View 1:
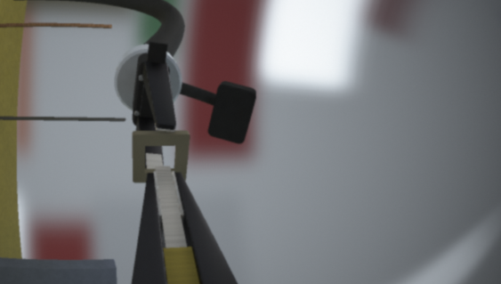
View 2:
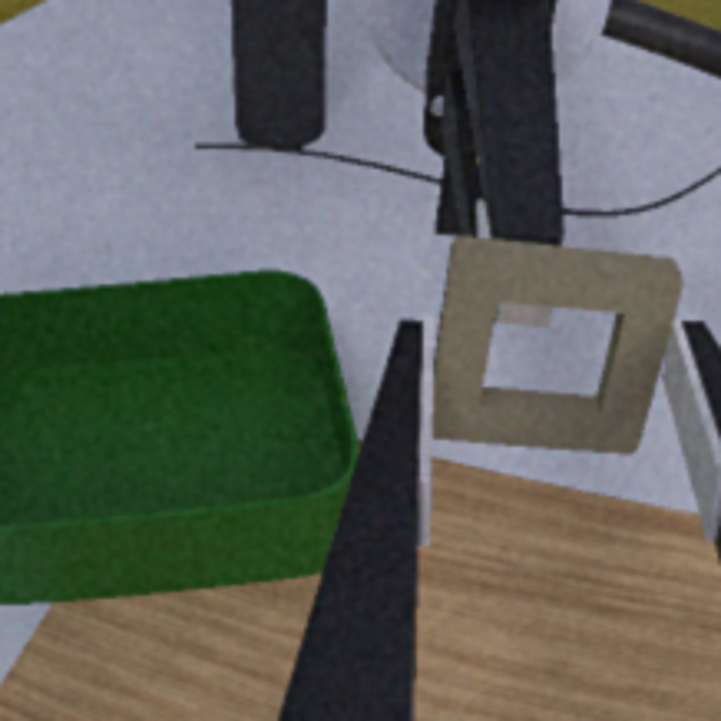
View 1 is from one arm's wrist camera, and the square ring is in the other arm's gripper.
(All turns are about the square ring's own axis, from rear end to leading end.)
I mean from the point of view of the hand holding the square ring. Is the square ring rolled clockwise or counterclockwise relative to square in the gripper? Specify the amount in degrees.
clockwise, 6°

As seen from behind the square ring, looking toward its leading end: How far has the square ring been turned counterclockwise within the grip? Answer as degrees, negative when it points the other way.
-6

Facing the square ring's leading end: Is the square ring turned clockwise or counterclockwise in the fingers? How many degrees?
counterclockwise, 6°

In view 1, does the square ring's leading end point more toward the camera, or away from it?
toward
